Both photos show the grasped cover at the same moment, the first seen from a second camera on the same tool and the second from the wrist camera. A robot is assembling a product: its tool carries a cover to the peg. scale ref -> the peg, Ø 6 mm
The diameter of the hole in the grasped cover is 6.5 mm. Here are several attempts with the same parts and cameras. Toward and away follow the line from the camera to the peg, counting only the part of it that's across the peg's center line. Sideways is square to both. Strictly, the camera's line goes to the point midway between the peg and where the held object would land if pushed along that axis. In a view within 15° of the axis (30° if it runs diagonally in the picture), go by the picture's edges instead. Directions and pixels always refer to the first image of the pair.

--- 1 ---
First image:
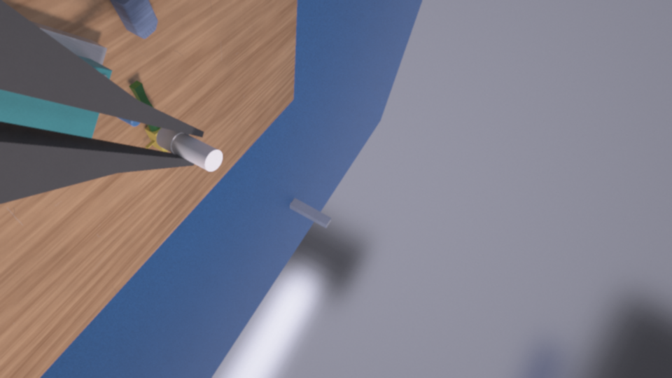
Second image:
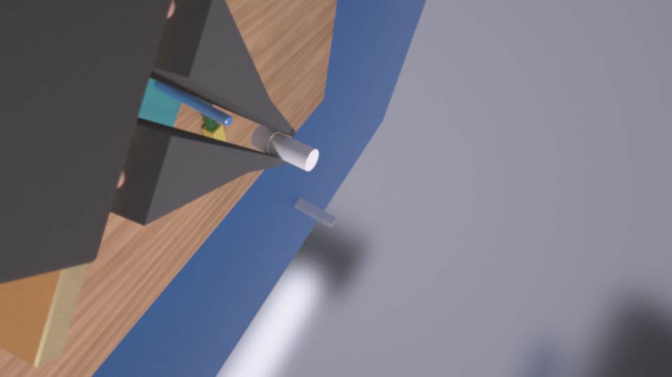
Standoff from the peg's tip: 15.8 mm

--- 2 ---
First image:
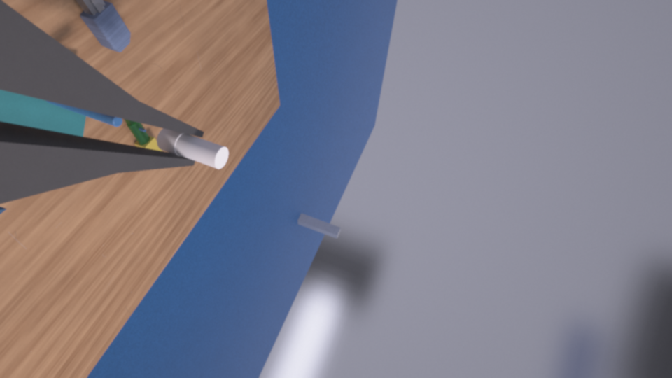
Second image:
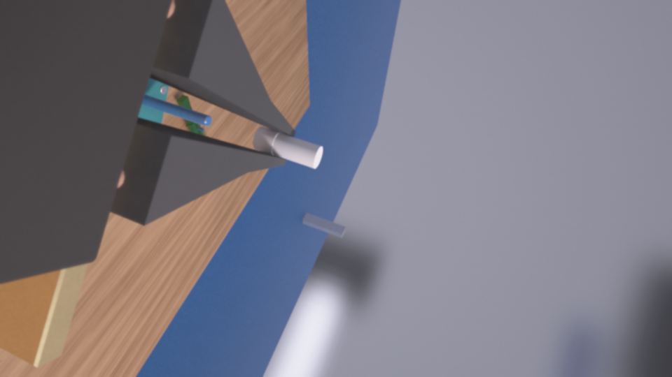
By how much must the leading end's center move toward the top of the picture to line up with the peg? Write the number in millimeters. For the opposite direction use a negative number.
0.0
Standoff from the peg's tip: 29.3 mm

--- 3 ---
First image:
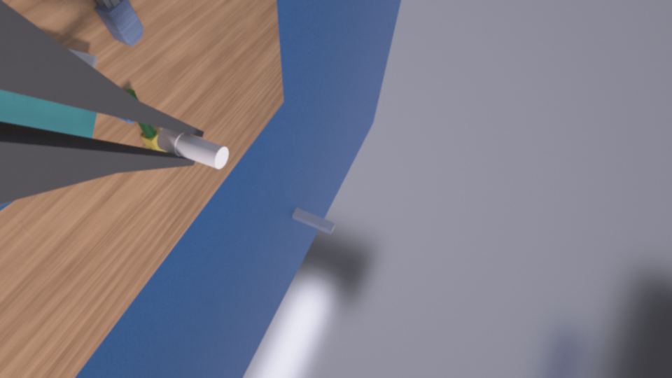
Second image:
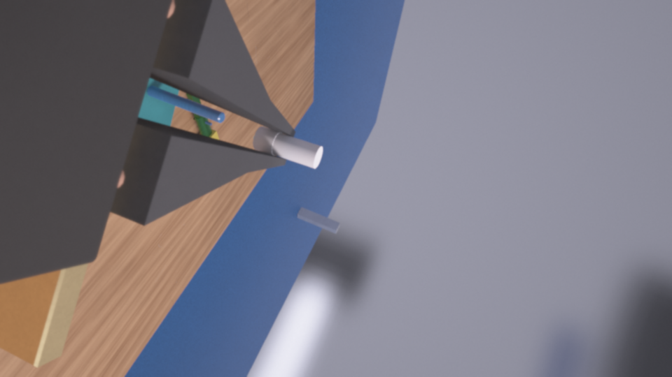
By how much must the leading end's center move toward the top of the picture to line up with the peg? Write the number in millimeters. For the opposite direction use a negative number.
3.1
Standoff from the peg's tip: 24.4 mm

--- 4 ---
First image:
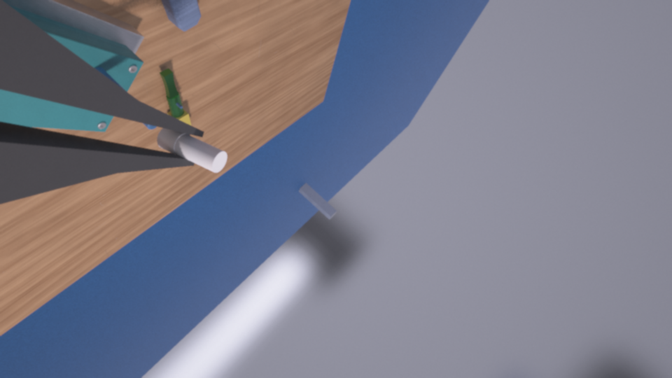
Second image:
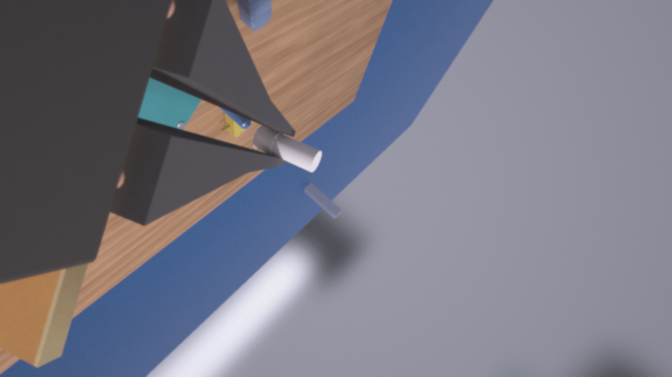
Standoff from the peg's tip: 7.7 mm

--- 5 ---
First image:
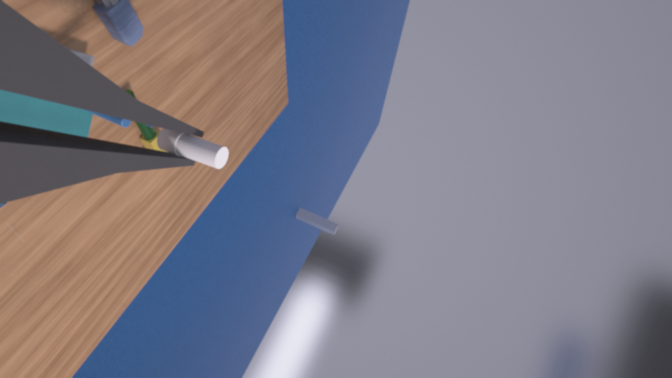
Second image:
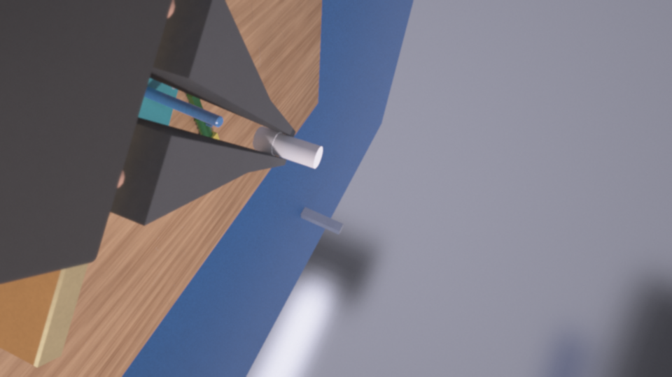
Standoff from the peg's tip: 20.7 mm

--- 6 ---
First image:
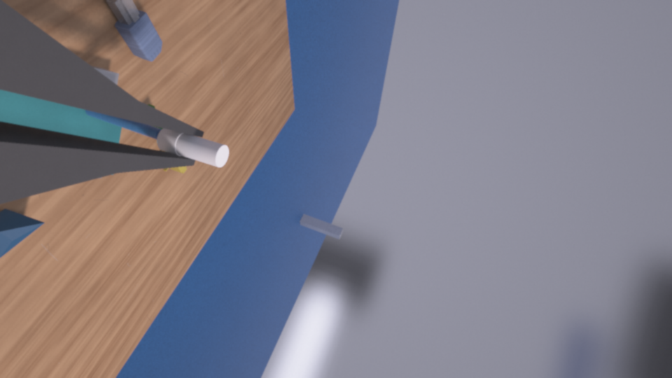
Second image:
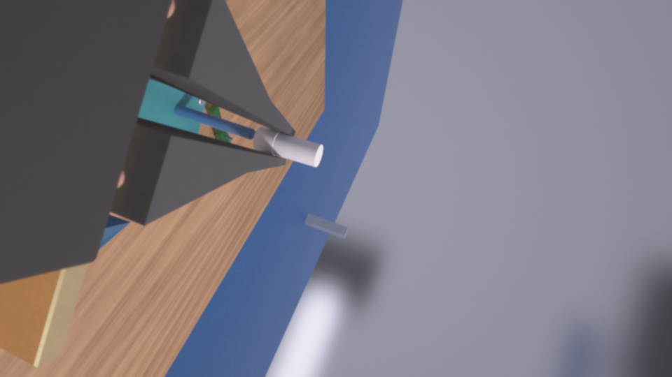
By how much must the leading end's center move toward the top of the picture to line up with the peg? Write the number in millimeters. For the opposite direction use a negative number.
1.0
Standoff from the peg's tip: 4.2 mm
